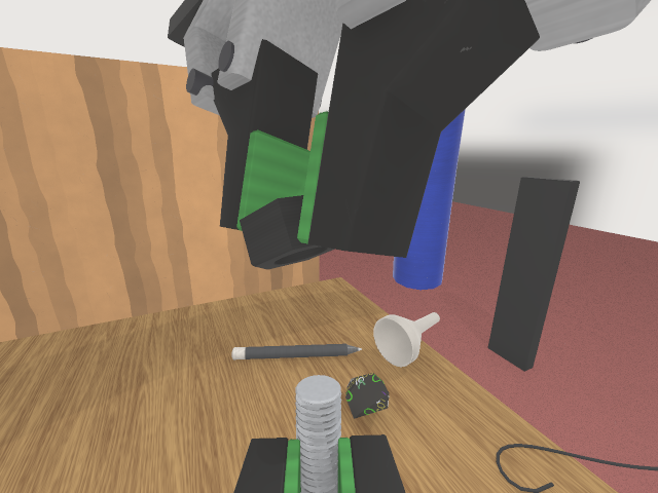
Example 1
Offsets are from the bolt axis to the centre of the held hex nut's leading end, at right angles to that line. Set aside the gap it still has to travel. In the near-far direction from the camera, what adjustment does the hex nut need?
Move it farther from the camera.

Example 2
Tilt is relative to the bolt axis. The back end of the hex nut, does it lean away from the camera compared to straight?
Yes

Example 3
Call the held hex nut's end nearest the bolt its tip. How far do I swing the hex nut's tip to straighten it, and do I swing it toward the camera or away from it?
19°, away from the camera

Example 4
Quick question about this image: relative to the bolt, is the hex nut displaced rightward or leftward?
It's displaced leftward.

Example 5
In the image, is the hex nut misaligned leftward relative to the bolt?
Yes

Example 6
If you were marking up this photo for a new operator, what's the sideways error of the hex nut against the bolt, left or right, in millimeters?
Left, 2 mm

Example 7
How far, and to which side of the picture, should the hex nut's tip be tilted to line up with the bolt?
16° to the left

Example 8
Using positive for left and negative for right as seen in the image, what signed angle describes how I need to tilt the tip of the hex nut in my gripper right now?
16°
